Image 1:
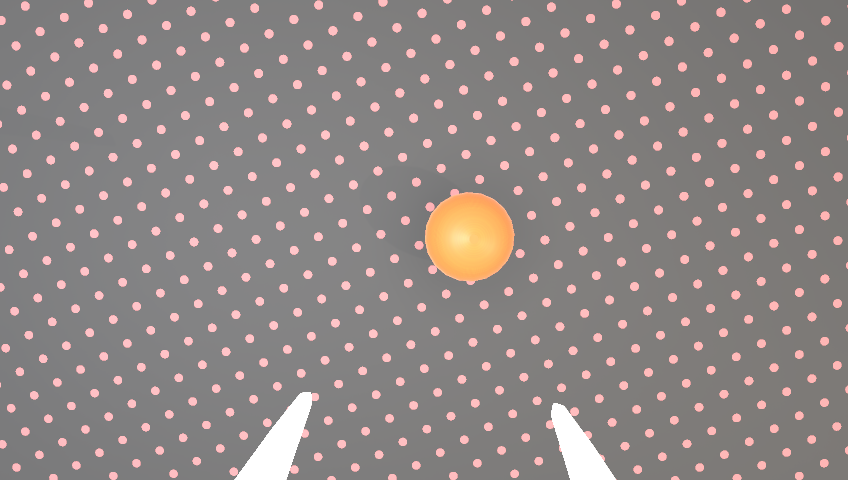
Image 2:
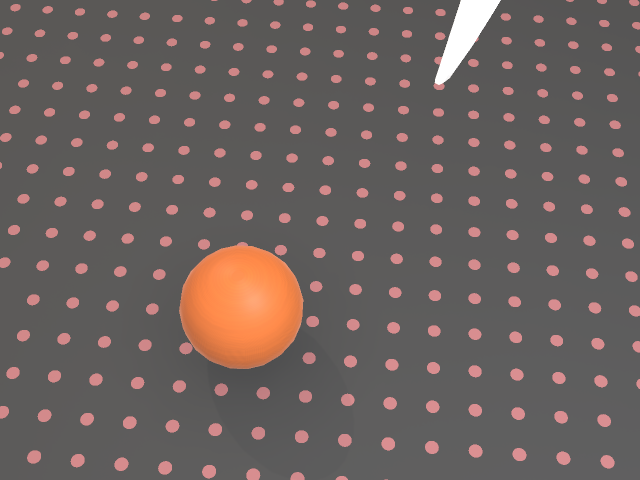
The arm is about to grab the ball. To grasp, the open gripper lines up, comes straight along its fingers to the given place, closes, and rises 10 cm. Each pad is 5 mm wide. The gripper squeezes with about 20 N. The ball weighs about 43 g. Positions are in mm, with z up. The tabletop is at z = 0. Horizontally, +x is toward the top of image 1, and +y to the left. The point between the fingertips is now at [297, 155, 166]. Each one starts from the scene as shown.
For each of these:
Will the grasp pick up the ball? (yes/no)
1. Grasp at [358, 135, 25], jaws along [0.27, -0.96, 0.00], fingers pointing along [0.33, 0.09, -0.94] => no
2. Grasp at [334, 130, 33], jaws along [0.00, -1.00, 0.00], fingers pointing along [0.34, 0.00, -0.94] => yes
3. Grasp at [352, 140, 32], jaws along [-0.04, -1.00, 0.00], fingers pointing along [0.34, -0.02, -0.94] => no
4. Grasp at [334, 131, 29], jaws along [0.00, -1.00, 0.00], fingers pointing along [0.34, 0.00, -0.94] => yes
